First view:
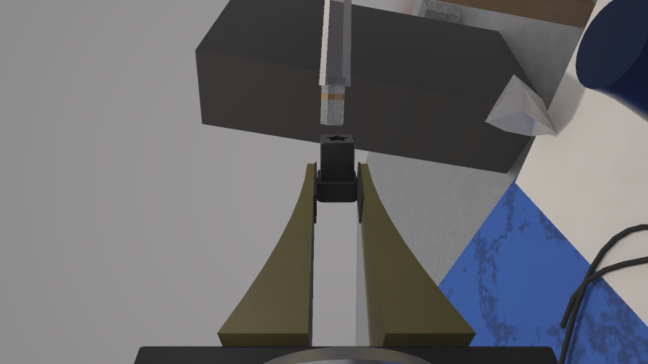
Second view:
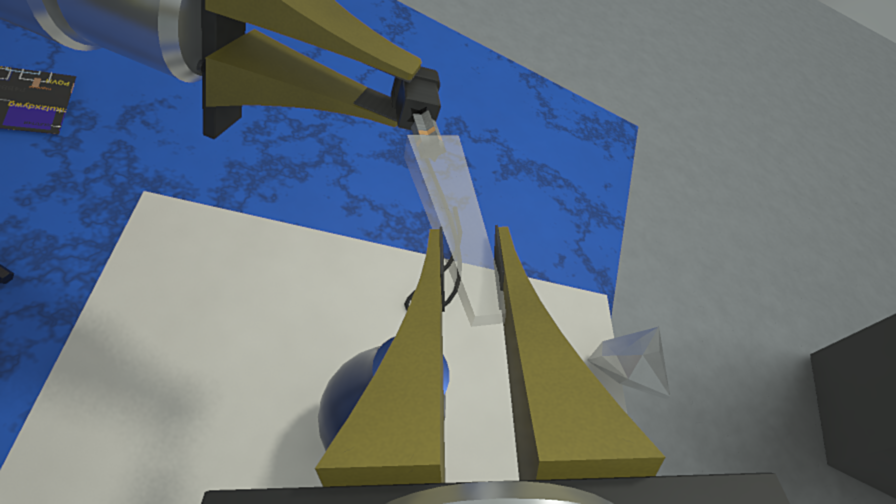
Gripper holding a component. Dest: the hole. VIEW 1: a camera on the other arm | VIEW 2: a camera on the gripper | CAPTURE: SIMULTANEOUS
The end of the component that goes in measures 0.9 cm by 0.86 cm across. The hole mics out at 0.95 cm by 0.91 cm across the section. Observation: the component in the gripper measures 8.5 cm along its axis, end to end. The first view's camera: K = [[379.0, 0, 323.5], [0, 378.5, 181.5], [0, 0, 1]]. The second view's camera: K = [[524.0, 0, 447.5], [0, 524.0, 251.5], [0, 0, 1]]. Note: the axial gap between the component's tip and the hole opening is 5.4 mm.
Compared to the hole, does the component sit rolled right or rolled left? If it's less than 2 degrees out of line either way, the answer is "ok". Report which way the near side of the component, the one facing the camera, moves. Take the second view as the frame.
left
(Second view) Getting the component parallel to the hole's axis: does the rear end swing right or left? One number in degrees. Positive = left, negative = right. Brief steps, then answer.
Tip at [422, 120]
50 mm back along its center line: [456, 221]
If it were straight, that would be at [437, 214]
The difference has a component of 18.4 px right
At about 3.4 px/mm, that's 18.4 / 3.4 = 5.4 mm
Its rear end leans asin(5.4 / 50) = 6° that way, so its tip points left
Answer: 6
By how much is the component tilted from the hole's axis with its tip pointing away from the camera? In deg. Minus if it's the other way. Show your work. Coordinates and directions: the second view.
If it were straight, the component would be seen about 32° from end-on
It's seen about 38° from end-on
Its rear end leans 38 - 32 = 6° farther from the camera, so its tip points closer to the camera
Answer: -6
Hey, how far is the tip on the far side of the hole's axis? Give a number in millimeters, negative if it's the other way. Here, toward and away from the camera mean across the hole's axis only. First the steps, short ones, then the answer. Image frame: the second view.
The second view: tip at [422, 120], hole at [419, 116]
The first view: tip at [332, 124], hole at [337, 138]
Let g be the gap along the axis, d the offset away from the second view's camera, and s the offset to the right in the second view
s ≈ 0.9 mm
In the second view it looks 1.4 mm out along the axis: 0.53 g + 0.85 d = 1.4
In the first view it looks 5.2 mm out along the axis: 0.97 g + 0.11 d + 0.23 s = 5.2
Solving: g = 5.3 mm, d = -1.7 mm
Answer: -1.7
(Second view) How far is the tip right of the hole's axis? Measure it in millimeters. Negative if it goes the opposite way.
0.9
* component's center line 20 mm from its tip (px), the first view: [334, 70]
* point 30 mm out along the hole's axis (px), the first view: [338, 57]
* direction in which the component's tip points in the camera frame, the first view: [-0.04, 0.97, 0.24]
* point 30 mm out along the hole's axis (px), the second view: [426, 166]
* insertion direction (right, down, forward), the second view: [-0.12, -0.72, 0.69]
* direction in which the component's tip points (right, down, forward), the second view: [-0.23, -0.75, 0.62]
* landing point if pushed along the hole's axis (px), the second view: [421, 112]
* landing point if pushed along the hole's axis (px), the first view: [332, 138]
